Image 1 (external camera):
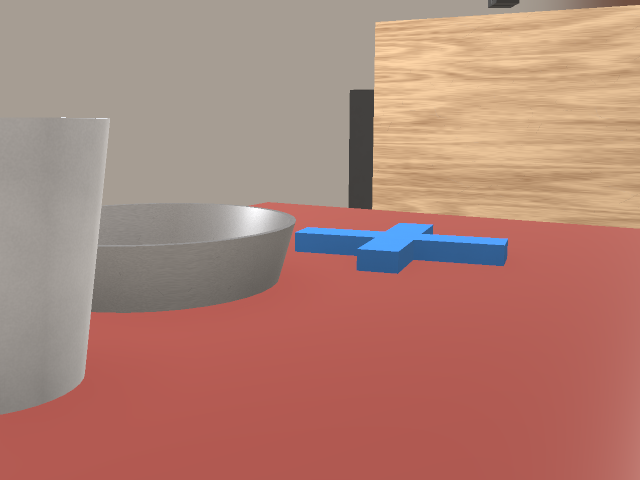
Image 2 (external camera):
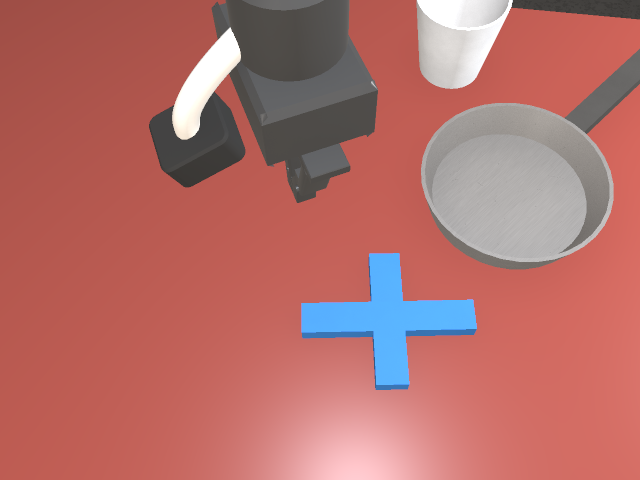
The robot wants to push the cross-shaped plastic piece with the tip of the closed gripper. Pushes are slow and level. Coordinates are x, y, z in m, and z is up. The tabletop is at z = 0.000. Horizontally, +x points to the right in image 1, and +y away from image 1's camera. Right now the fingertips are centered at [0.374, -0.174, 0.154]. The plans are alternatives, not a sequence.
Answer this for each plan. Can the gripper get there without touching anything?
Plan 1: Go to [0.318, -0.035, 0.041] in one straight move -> Yes.
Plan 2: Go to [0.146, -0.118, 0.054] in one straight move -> Yes.
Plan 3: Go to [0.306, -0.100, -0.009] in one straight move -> No.
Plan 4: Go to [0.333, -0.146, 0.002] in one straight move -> No.
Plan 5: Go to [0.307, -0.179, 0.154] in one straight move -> Yes.
